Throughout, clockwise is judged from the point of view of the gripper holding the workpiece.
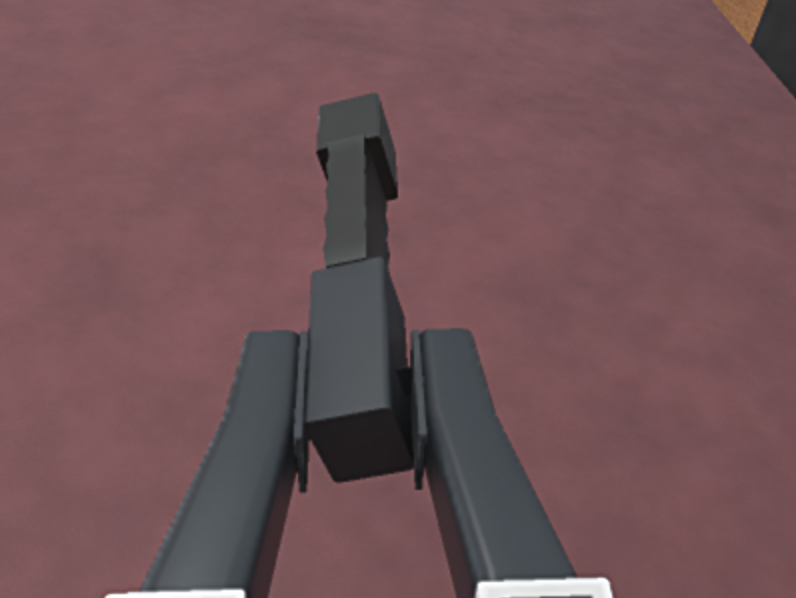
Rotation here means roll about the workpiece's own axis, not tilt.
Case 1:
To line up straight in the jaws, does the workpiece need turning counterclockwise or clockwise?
Clockwise
